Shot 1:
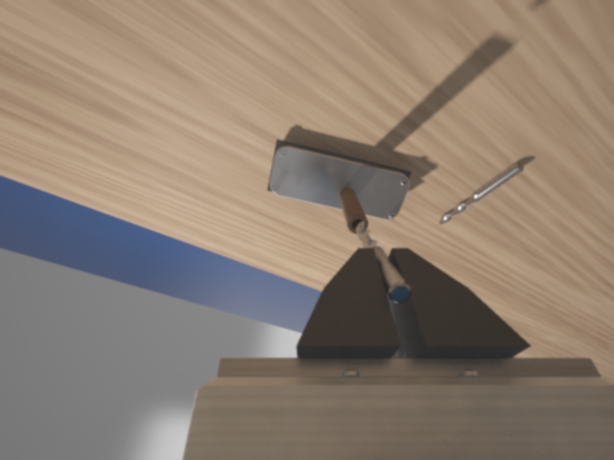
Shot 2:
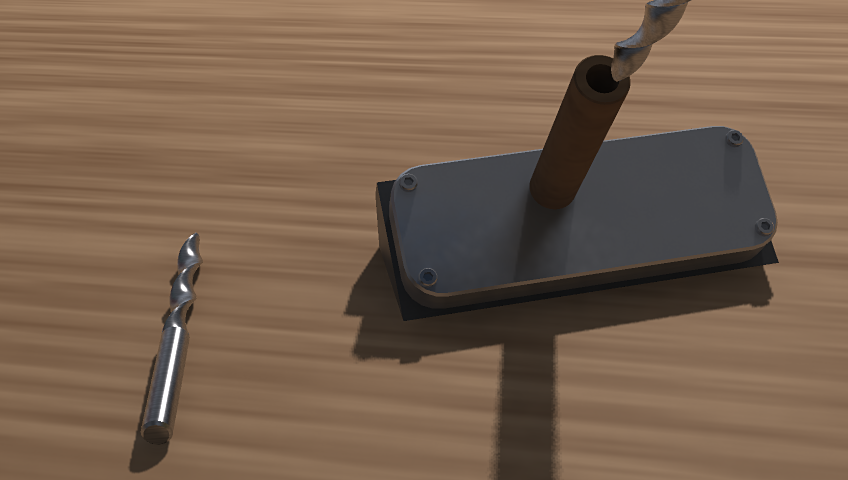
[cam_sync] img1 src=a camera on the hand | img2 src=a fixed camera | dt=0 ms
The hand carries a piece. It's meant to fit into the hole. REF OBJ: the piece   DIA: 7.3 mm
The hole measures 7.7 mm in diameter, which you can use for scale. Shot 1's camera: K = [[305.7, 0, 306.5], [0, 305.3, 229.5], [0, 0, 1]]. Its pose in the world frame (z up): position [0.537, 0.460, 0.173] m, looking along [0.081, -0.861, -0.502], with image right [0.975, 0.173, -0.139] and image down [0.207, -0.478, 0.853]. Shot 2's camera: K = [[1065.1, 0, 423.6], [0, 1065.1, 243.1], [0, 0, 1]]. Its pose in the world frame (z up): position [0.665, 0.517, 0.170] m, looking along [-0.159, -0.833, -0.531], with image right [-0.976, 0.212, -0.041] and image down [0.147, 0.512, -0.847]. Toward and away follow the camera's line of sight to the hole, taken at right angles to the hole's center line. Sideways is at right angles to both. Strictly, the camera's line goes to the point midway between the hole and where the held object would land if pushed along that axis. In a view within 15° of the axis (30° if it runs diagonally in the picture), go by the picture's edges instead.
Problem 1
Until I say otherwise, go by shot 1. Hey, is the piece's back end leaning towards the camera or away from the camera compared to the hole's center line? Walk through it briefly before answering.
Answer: Leading end at (359, 226)
50 mm back along its center line: (377, 256)
If it were straight, that would be at (377, 273)
The difference has a component of 15.0 px towards the camera
At about 1.99 px/mm, that's 15.0 / 1.99 = 7.5 mm
Its back end leans asin(7.5 / 50) = 9° that way, so its leading end points away from the camera
Final answer: Towards
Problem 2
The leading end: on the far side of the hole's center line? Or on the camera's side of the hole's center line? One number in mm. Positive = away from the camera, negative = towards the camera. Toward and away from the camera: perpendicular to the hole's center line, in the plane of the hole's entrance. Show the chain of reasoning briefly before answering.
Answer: Shot 1: leading end at (359, 226), hole at (357, 224)
Shot 2: leading end at (618, 66), hole at (602, 78)
Let g be the gap along the axis, d the offset away from shot 1's camera, and s the offset to the right in shot 1
s ≈ 0.7 mm
In shot 1 it looks 1.5 mm out along the axis: 0.42 g + 0.91 d = 1.5
In shot 2 it looks 3.8 mm out along the axis: 0.57 g + 0.27 d - 0.78 s = 3.8
Solving: g = 8.8 mm, d = -2.4 mm
Final answer: -2.4
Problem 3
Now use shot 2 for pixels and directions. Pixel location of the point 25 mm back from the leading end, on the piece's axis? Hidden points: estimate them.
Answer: (661, 14)
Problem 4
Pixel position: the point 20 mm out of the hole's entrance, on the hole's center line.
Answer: (625, 28)
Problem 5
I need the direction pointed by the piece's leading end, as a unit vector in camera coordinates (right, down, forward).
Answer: [-0.16, 0.25, 0.96]
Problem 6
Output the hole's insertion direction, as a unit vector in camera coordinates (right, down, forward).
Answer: [-0.09, 0.38, 0.92]
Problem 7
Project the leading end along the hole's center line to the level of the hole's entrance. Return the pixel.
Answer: (608, 87)
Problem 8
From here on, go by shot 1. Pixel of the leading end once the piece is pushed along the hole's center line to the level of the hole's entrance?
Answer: (357, 220)
